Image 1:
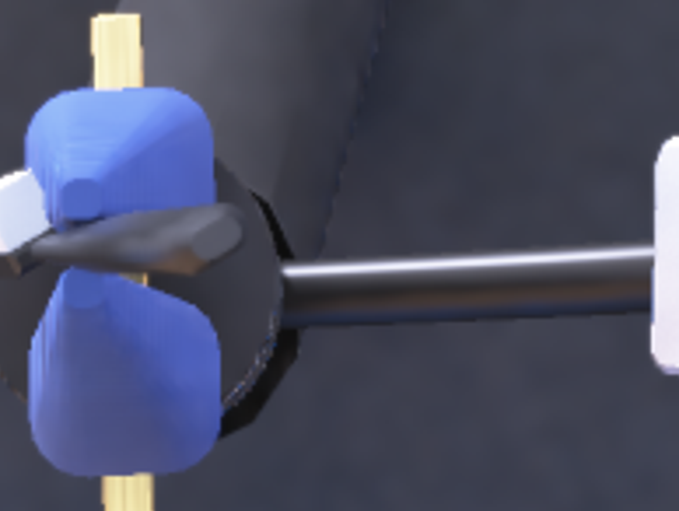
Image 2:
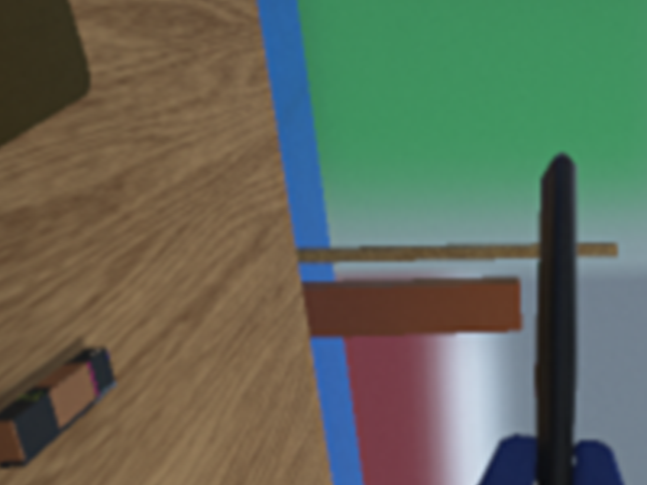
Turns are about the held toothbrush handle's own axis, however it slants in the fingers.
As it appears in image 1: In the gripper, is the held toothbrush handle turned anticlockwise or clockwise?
Anticlockwise
